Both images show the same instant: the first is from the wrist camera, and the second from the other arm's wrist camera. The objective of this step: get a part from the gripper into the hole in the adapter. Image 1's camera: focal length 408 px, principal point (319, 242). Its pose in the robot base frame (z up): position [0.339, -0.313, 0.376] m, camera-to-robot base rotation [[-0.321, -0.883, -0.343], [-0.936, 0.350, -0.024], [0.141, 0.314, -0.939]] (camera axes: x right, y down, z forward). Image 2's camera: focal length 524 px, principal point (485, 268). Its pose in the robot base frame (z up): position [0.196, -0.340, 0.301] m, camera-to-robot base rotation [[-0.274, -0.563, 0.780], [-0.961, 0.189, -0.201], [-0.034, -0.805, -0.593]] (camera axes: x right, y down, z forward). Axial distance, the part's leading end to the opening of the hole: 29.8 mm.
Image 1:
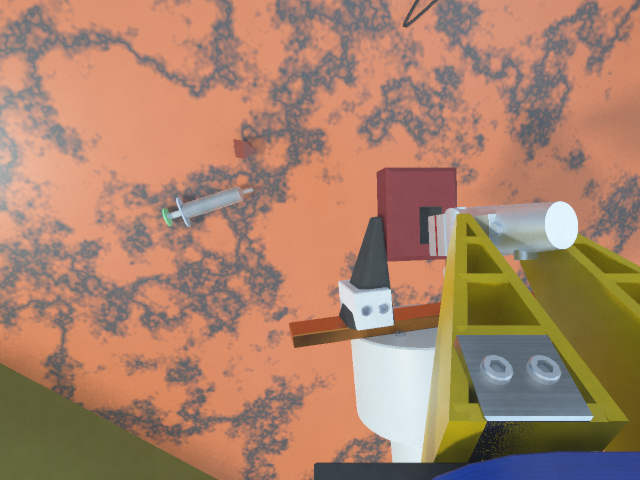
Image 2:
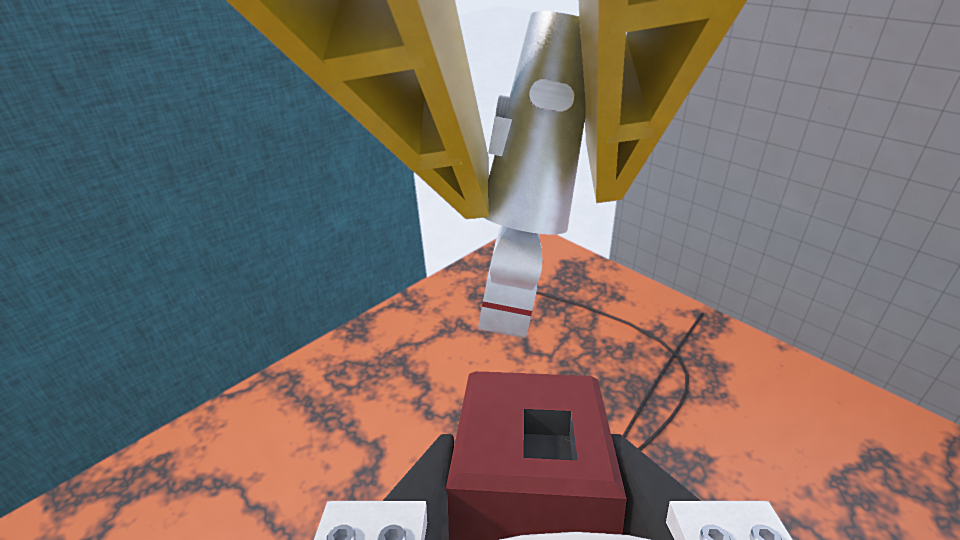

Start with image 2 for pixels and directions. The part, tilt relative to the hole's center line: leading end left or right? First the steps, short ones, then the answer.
Leading end at (503, 319)
50 mm back along its center line: (558, 52)
If it were straight, that would be at (507, 46)
The difference has a component of 50.8 px right
At about 5.93 px/mm, that's 50.8 / 5.93 = 8.6 mm
Its tail end leans asin(8.6 / 50) = 10° that way, so its leading end points left
Answer: left
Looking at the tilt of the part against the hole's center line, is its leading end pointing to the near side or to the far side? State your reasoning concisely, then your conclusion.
If it were straight, the part would be seen about 65° from end-on
It's seen about 68° from end-on
Its tail end leans 68 - 65 = 3° to the far side, so its leading end points to the near side
Answer: near side
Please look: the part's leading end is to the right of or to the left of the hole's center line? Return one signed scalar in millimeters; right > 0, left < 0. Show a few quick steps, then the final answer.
Leading end at (503, 319), hole at (548, 432)
Gap along the axis ≈ 29.8 mm
Pushed straight in, it lands at (501, 443)
Its miss has a component of 47.4 px left
Scale that way ≈ 4.54 px/mm
Offset = 47.4 / 4.54 = 10.4 mm
Answer: -10.4
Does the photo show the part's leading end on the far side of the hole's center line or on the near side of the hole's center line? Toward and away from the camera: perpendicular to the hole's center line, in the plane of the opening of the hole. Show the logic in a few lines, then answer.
Image 2: leading end at (503, 319), hole at (548, 432)
Image 1: leading end at (438, 236), hole at (431, 225)
Let g be the gap along the axis, d the offset away from image 2's camera, and s the offset to the right in image 2
s ≈ -10.4 mm
In image 2 it looks 20.8 mm out along the axis: 0.8 g + 0.59 d + 0.03 s = 20.8
In image 1 it looks 4.4 mm across the axis (down is positive): -1.0 d + 0.04 s = 4.4
Solving: g = 29.9 mm, d = -4.8 mm
Answer: near side
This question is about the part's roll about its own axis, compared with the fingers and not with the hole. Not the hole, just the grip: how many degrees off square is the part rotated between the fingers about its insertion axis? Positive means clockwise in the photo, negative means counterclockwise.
-2°
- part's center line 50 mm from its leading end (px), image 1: (545, 226)
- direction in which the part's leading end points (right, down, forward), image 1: [-0.32, 0.04, 0.95]
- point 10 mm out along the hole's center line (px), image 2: (550, 394)
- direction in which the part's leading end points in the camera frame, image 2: [-0.18, 0.94, 0.29]
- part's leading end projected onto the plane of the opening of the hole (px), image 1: (409, 235)
